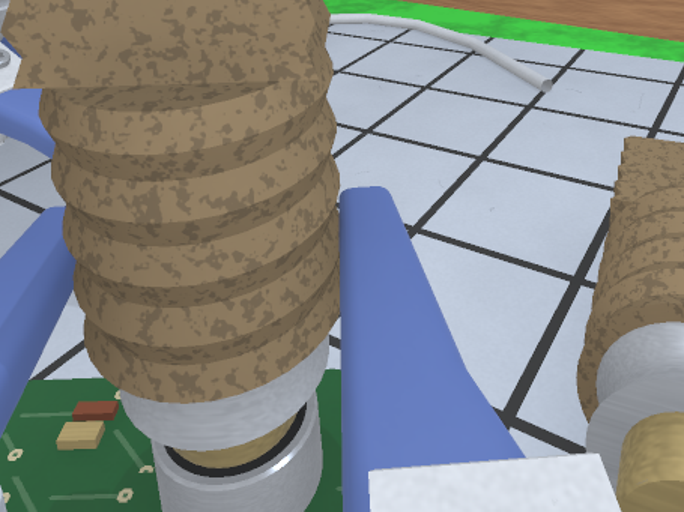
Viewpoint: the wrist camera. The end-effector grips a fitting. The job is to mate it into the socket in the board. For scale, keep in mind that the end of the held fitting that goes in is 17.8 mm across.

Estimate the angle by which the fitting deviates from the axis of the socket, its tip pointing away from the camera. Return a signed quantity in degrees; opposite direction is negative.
+4
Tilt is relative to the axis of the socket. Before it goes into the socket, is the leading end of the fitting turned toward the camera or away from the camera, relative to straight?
away
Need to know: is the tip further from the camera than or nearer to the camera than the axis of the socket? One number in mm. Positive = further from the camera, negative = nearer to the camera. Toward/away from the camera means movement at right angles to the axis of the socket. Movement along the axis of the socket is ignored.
-0.1
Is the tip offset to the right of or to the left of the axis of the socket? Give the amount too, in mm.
0.2 mm left
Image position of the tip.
(233,404)
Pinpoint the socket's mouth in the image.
(235,410)
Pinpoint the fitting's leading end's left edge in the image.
(166,423)
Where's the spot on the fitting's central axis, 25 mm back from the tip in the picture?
(213,243)
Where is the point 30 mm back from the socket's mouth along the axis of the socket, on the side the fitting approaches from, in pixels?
(209,205)
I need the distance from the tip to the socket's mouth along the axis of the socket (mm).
1.1
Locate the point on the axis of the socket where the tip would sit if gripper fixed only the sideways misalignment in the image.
(234,403)
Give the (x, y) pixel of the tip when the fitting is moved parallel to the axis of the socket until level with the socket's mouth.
(234,411)
